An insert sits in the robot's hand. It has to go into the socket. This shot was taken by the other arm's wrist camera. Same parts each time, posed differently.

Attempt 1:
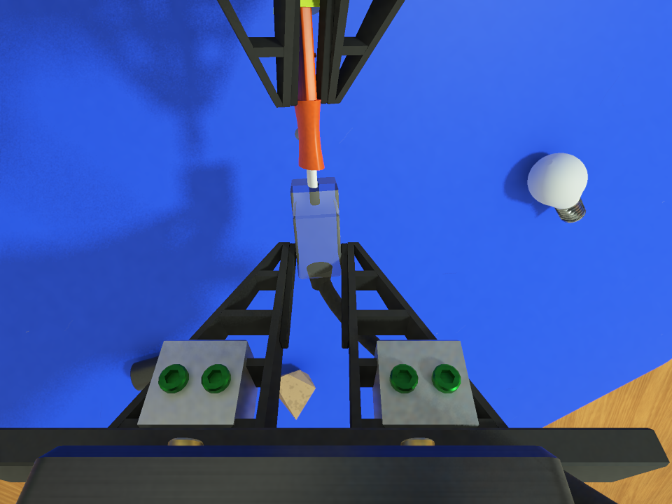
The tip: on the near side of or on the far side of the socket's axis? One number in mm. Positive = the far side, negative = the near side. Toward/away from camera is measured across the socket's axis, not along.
-5
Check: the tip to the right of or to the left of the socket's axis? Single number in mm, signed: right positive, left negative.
0
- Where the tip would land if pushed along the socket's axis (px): (312,190)
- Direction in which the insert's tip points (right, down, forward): [0.04, 0.91, 0.42]

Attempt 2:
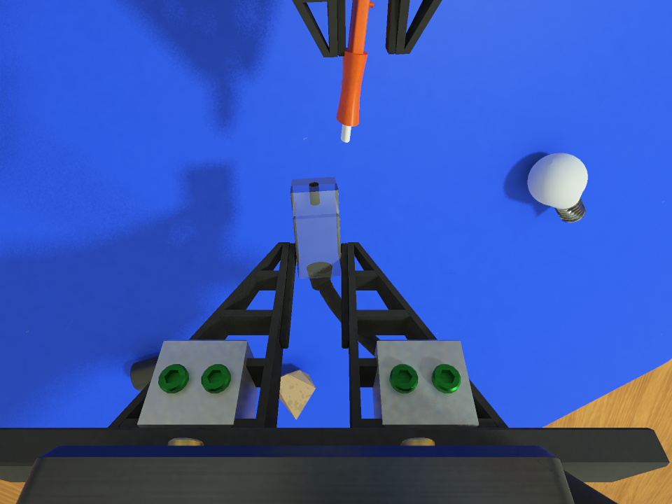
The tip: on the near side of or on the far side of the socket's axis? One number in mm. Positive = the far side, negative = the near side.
0
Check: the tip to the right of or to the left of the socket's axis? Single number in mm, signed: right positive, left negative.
8
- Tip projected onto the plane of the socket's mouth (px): (346,182)
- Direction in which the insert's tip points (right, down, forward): [-0.10, 0.82, 0.56]

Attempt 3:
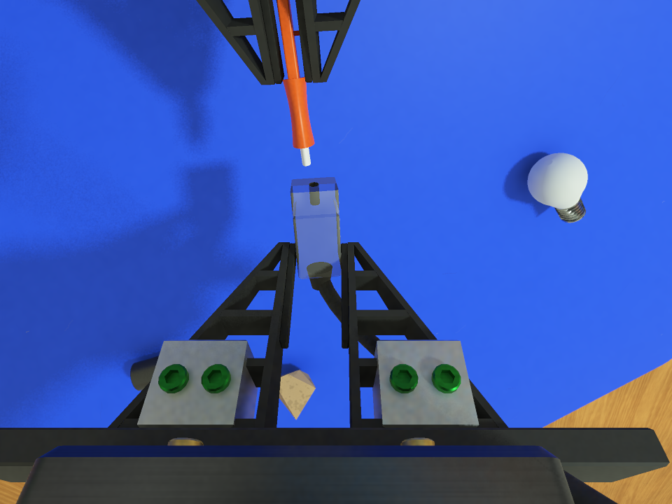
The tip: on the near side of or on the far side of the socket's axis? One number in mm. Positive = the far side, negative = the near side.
-1
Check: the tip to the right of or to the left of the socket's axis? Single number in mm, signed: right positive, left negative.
-1
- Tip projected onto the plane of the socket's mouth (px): (308,185)
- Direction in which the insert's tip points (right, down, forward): [0.10, 0.89, 0.44]

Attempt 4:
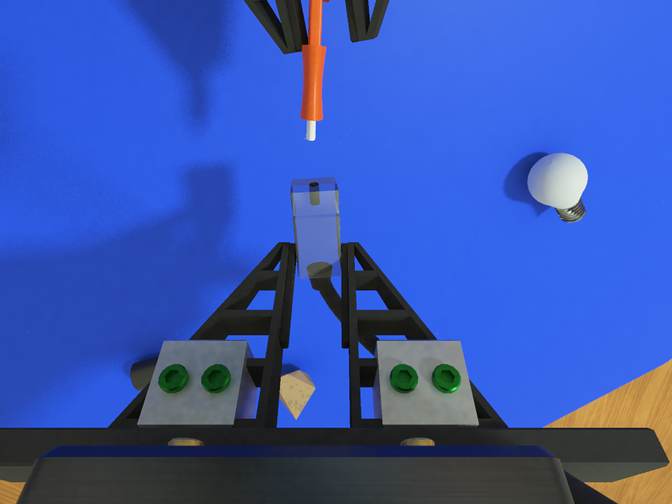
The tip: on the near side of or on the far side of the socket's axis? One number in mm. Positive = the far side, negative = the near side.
-2
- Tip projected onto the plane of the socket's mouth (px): (313,186)
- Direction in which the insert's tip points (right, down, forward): [-0.07, 0.89, 0.45]

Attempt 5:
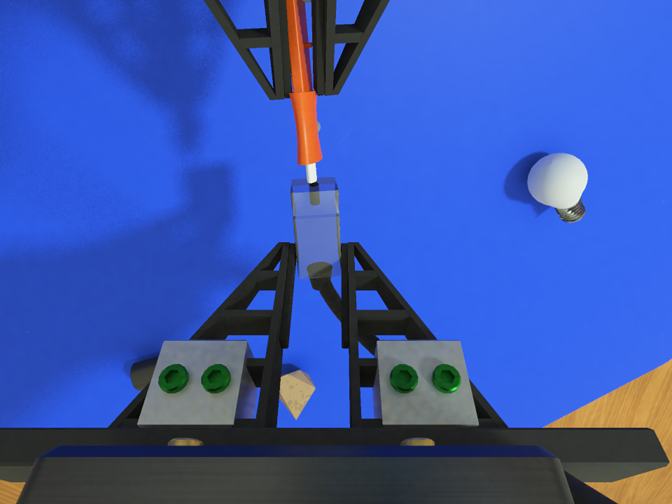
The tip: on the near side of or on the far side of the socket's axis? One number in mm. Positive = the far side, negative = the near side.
-7
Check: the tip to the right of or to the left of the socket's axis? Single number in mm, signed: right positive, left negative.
0
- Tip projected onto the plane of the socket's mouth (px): (312,192)
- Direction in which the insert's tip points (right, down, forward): [0.07, 0.91, 0.41]

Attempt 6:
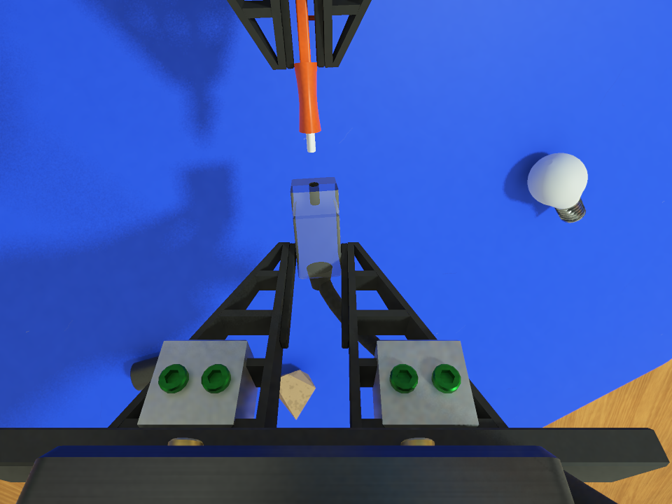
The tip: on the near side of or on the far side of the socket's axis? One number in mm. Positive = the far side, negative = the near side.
0
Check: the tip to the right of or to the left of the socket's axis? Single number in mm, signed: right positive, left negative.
0
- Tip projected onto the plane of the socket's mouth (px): (313,184)
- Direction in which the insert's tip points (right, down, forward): [0.04, 0.91, 0.42]

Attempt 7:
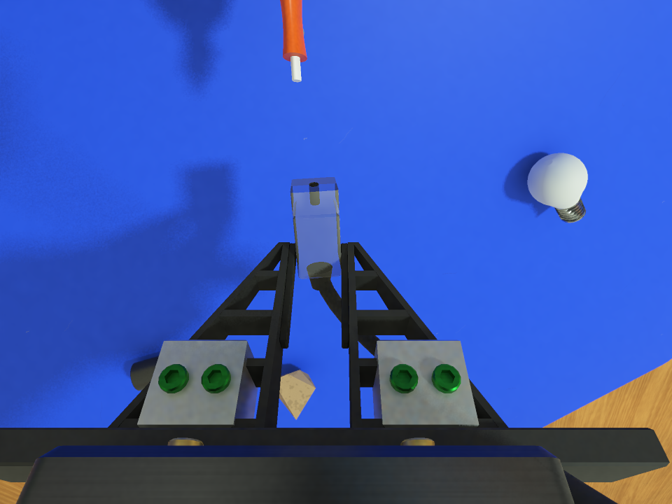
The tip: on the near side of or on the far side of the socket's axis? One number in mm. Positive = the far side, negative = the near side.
3
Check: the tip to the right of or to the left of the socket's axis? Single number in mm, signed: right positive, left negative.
-2
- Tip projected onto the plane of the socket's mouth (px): (304,182)
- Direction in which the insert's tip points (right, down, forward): [0.05, 0.96, 0.28]

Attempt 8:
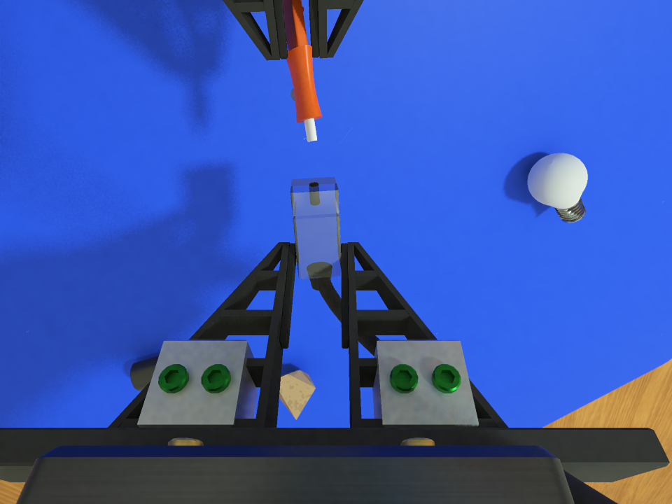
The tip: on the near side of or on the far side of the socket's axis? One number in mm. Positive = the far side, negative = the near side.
-2
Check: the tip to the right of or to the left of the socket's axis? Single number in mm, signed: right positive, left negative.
0
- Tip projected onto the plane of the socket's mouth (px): (315,186)
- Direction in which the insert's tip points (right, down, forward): [0.14, 0.95, 0.27]
